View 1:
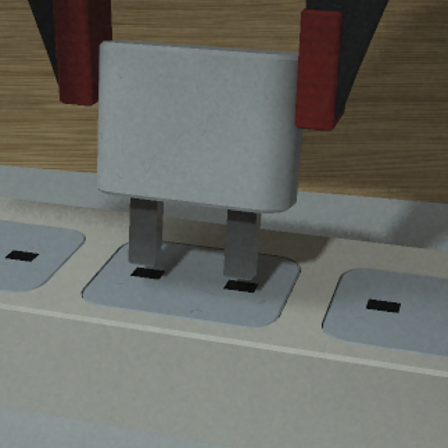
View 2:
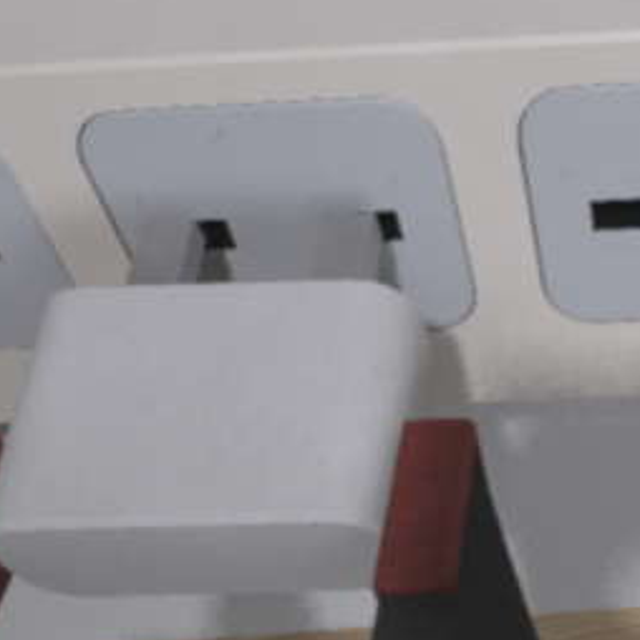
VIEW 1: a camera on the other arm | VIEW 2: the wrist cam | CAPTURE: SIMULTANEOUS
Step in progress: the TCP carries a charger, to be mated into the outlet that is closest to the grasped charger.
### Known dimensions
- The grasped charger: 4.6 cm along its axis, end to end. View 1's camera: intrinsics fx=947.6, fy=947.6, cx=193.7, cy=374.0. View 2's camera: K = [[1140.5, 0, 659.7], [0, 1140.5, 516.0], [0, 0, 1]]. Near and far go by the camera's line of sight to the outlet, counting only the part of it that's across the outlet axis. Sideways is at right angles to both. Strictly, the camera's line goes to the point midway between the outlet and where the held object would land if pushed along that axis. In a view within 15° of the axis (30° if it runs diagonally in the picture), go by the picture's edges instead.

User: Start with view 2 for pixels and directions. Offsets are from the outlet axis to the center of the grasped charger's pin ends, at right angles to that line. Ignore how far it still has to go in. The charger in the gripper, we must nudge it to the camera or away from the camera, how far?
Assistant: Away from the camera, 3.4 mm.
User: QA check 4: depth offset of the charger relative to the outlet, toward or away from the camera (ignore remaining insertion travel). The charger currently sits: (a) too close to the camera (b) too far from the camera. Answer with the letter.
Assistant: a
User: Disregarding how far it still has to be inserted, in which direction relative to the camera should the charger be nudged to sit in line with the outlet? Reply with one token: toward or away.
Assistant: away
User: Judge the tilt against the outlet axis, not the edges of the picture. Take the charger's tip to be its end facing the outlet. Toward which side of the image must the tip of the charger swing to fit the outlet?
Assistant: Right
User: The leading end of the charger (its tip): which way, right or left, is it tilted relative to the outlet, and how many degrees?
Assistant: Left, 6°
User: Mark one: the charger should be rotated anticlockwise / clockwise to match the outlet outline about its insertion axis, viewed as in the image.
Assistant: anticlockwise
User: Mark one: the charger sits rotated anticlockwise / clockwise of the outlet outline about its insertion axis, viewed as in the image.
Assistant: clockwise
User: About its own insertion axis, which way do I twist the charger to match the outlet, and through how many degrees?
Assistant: Counterclockwise, through 2 degrees.
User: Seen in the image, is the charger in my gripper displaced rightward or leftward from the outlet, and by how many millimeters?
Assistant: Leftward, 3.1 mm
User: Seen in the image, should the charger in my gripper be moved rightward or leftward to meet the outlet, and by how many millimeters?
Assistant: Rightward, 3.1 mm
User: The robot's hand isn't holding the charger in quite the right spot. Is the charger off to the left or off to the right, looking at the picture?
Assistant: It's off to the left.
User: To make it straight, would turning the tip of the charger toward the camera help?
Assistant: No
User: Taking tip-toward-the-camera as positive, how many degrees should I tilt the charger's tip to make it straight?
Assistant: -10 degrees
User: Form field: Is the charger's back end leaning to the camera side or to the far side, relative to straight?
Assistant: The back end leans 10° to the far side.
